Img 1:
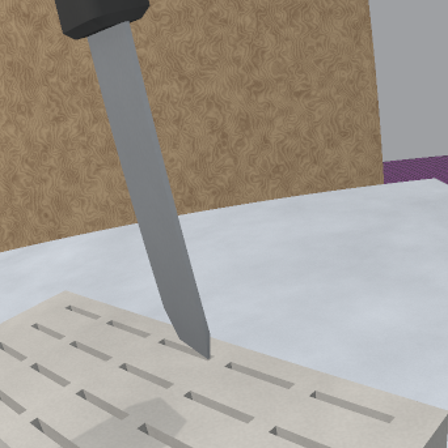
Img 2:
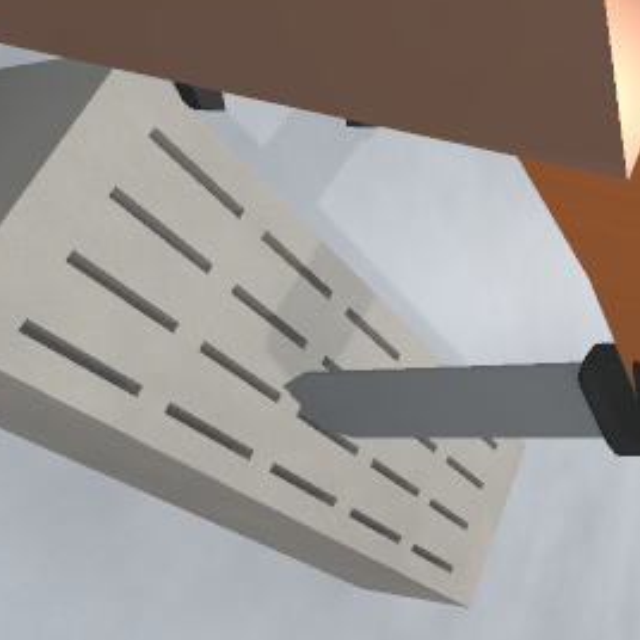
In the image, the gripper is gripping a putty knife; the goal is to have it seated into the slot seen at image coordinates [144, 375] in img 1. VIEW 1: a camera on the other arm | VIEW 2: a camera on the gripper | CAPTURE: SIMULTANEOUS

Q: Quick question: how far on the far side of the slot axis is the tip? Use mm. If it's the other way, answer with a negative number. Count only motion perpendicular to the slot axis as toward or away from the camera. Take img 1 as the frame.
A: -13.9
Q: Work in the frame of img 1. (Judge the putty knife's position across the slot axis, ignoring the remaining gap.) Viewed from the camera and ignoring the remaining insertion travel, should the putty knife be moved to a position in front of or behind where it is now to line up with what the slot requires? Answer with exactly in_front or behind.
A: behind
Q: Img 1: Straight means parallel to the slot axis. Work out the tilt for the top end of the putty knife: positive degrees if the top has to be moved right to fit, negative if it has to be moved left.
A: +4°
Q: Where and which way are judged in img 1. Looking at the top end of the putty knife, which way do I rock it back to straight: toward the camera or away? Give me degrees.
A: Away from the camera, 3°
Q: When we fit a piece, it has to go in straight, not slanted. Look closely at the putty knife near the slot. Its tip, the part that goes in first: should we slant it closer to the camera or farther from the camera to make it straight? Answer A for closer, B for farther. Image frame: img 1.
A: A
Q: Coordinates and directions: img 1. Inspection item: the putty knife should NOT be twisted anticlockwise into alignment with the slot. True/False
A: False
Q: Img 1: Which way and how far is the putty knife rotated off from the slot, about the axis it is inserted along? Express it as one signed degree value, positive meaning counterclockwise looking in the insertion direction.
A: -14°
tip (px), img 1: (194, 348)
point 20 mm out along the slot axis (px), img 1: (126, 308)
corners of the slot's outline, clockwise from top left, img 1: (117, 367), (125, 362), (174, 383), (167, 389)
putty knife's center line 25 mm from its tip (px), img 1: (165, 252)
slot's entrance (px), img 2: (329, 432)
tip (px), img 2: (303, 407)
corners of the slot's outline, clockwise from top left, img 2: (300, 407), (359, 447), (355, 456), (296, 416)
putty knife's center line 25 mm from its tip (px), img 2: (394, 405)
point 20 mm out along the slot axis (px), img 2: (391, 438)
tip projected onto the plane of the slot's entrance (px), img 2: (264, 404)
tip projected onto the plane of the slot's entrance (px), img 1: (203, 389)
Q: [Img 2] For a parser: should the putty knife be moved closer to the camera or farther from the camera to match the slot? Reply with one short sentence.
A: It should be moved farther from the camera.
